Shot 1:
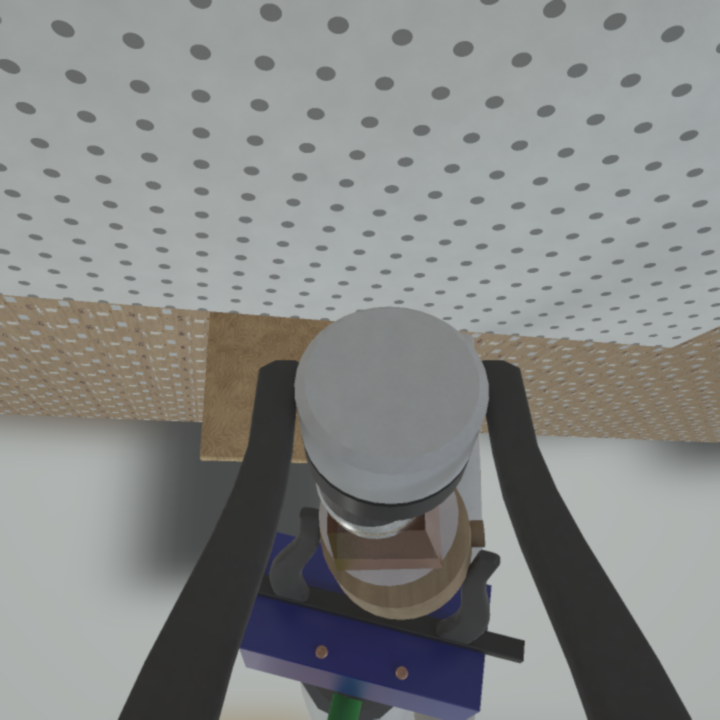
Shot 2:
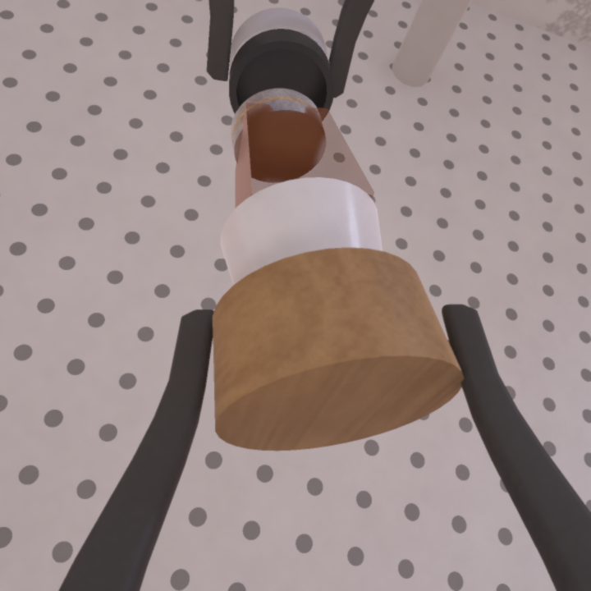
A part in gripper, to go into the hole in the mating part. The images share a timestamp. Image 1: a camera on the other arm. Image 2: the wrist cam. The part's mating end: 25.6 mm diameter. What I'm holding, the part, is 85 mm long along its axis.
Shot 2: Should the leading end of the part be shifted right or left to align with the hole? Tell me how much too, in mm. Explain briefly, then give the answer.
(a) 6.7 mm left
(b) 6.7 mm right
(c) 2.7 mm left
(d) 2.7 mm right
Tip at (275, 125), hole at (281, 94)
Gap along the axis ≈ 16.5 mm
Pushed straight in, it lands at (273, 95)
Its miss has a component of 8.9 px left
Scale that way ≈ 3.28 px/mm
Offset = 8.9 / 3.28 = 2.7 mm
=> d

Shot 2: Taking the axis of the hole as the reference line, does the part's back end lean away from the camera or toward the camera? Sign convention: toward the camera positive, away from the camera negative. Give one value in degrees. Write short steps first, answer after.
If it were straight, the part would be seen about 32° from end-on
It's seen about 40° from end-on
Its back end leans 40 - 32 = 8° away from the camera, so its tip points toward the camera
=> -8
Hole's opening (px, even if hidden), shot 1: (386, 441)
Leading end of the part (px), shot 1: (371, 470)
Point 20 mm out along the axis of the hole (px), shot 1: (383, 479)
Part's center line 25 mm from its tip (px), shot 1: (382, 498)
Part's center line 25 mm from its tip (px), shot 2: (290, 190)
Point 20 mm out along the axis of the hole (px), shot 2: (285, 132)
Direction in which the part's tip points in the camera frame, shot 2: [-0.17, -0.84, 0.52]
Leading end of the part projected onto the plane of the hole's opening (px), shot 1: (373, 438)

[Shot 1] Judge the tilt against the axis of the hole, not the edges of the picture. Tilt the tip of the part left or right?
Right

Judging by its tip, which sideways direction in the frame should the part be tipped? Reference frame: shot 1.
Right

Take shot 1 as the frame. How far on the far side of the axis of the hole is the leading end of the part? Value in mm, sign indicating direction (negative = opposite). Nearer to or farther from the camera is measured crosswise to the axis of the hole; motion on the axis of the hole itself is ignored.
0.4

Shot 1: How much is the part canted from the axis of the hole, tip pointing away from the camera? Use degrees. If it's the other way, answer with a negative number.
-7

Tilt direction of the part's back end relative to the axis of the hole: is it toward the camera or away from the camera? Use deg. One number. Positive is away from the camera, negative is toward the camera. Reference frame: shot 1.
7

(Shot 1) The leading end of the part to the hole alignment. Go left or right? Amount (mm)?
2.7 mm right
